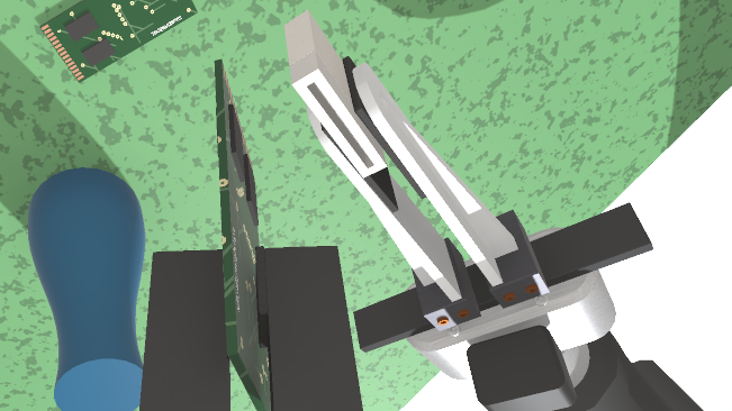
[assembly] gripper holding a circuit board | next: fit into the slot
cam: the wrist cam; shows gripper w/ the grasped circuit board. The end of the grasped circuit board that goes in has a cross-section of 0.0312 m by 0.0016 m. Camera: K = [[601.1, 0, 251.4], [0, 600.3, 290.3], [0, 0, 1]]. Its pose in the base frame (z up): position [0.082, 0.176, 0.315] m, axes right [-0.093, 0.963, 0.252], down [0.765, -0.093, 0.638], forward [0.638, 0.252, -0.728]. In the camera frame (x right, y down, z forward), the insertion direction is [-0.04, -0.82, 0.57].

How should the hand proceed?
Turn the circuit board 23° anticlockwise, as seen from its rear end. Shift the circuit board 25 mm to the right and 11 mm away from the viewer. Then guide it straight in.
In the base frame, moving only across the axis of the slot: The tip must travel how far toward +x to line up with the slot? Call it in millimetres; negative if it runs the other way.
5
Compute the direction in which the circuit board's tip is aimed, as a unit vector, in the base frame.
[-0.26, 0.16, -0.95]
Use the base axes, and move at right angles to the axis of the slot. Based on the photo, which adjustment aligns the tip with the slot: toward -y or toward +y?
+y
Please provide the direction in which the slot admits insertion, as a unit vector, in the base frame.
[-0.26, 0.18, -0.95]
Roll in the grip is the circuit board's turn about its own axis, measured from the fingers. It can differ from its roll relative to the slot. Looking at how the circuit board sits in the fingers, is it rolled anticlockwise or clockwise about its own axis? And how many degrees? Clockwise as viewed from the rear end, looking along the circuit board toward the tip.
11° anticlockwise
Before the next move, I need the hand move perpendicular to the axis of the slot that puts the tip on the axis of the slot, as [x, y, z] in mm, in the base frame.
[4.6, 26.8, 3.8]
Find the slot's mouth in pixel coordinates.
(343, 128)
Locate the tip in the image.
(235, 117)
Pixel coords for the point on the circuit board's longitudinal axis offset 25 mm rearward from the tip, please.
(240, 197)
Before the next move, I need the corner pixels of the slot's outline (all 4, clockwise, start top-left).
(306, 86), (314, 81), (374, 165), (367, 168)
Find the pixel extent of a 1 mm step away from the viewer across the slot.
3.2
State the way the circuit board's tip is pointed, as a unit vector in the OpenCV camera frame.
[-0.06, -0.82, 0.57]
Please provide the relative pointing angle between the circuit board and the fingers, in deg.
3
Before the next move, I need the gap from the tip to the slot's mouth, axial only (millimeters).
4
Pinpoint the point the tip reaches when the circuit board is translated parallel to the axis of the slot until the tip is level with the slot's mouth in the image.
(234, 105)
